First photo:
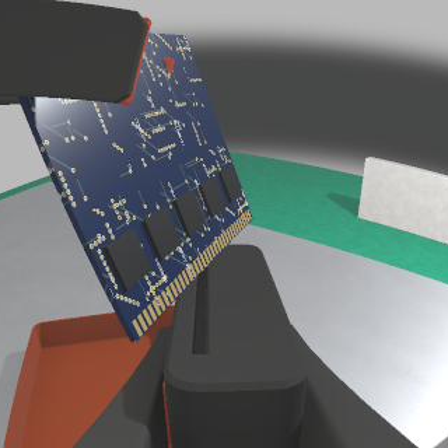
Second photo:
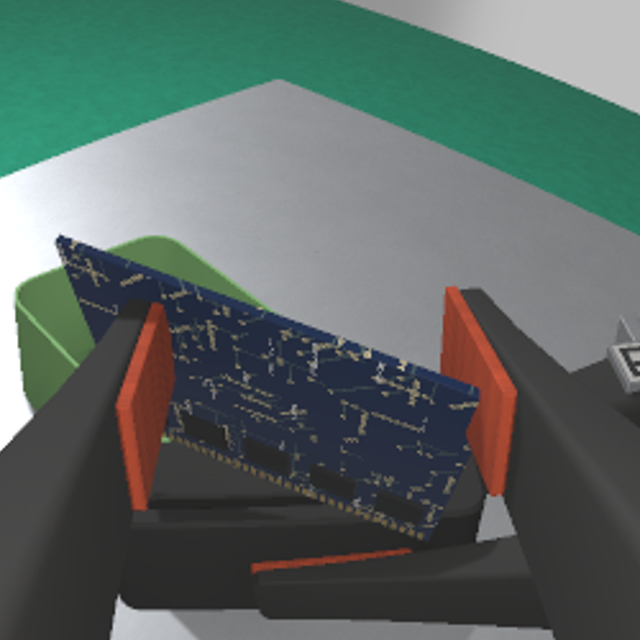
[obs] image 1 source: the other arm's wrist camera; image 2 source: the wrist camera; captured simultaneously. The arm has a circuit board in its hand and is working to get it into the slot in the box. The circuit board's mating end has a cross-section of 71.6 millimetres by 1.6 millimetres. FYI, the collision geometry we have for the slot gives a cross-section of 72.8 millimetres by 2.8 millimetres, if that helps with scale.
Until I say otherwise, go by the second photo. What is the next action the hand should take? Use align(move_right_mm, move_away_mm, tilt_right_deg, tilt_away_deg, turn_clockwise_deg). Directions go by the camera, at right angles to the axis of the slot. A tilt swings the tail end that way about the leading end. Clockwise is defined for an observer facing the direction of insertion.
align(-0.2, -1.4, 1, 20, -26)
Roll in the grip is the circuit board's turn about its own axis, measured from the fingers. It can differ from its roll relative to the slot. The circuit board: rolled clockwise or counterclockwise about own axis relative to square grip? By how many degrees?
25° clockwise
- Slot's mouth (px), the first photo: (201, 284)
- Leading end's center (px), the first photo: (206, 265)
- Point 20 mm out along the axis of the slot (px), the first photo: (200, 211)
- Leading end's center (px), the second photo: (273, 478)
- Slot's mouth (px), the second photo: (274, 500)
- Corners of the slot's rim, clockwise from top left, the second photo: (114, 498), (434, 487), (436, 497), (112, 507)
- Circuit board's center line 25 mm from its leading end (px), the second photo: (268, 430)
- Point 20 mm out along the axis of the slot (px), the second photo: (270, 436)
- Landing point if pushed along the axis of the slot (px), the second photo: (274, 495)
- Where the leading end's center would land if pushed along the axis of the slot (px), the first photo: (206, 285)
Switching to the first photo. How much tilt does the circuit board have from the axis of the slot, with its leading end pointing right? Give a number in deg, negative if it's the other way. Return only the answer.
20
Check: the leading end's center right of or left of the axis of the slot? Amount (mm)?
1.4 mm right
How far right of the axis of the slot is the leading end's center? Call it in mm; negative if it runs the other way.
1.4
